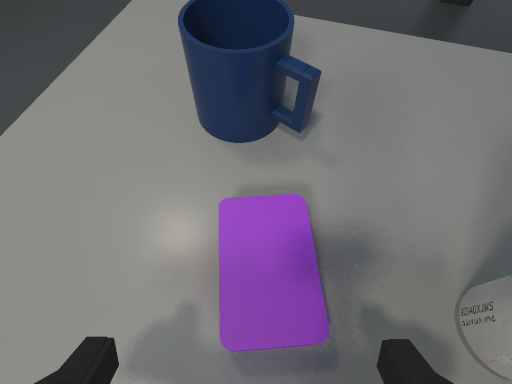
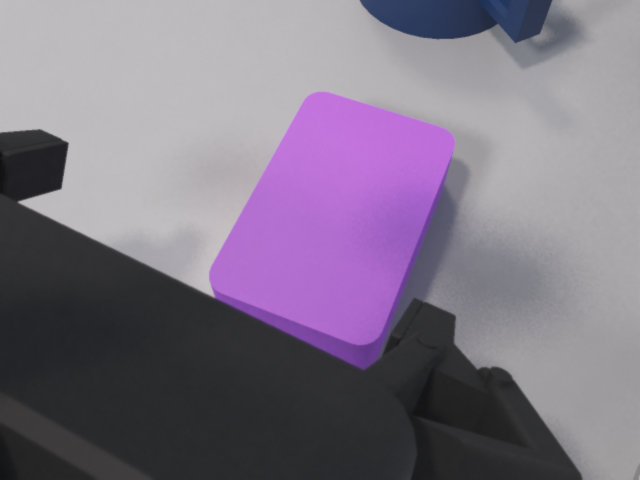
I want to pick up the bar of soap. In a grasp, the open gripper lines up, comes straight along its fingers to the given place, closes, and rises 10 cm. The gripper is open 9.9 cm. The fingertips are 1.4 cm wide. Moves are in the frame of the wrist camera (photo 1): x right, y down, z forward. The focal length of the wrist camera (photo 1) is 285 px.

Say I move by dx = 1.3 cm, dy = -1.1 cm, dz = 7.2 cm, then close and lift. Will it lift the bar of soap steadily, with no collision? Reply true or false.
true
